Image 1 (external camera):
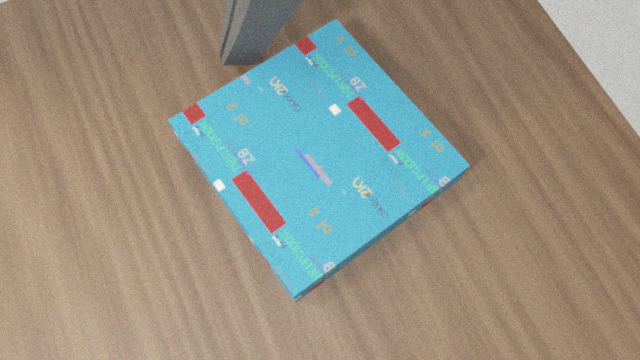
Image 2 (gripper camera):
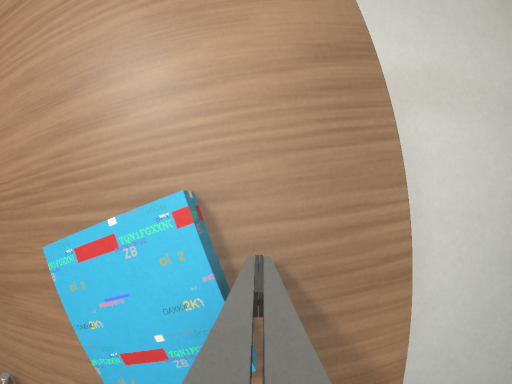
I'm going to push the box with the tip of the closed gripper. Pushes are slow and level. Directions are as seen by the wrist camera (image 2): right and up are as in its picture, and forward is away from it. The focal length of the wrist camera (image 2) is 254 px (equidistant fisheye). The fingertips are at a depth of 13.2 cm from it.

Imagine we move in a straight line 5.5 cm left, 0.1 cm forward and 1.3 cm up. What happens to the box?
It slides, and turns counterclockwise by about 25° (seen from above).

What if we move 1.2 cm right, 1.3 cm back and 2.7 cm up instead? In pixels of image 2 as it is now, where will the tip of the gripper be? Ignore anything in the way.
(285, 221)

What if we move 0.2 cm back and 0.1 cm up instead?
(259, 266)

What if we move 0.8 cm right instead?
(273, 267)
